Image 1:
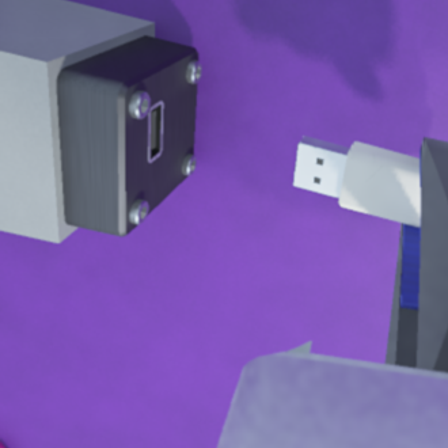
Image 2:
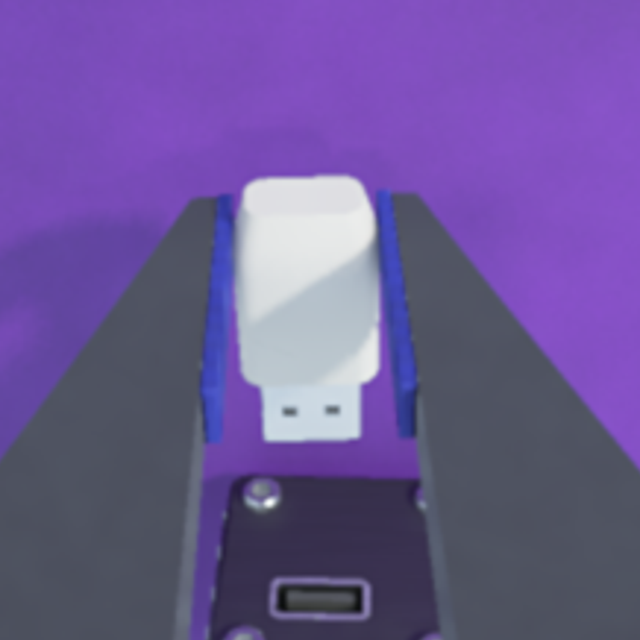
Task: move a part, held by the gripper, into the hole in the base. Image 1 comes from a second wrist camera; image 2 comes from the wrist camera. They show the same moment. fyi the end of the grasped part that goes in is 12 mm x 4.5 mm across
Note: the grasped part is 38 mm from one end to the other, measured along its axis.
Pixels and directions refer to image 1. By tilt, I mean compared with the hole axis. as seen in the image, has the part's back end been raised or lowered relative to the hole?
it's been lowered.
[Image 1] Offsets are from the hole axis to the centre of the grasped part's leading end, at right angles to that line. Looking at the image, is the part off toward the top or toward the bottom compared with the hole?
It's off toward the top of the image.
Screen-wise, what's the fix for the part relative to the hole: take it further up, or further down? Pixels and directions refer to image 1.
Take it further down on the screen.
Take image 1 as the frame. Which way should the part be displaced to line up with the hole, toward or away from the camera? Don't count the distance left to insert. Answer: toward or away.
toward
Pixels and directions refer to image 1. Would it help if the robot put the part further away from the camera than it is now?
No
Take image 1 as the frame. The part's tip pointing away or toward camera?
away
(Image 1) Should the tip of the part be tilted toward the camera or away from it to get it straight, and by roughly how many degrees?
Toward the camera, 3°
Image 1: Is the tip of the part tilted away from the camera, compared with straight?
Yes
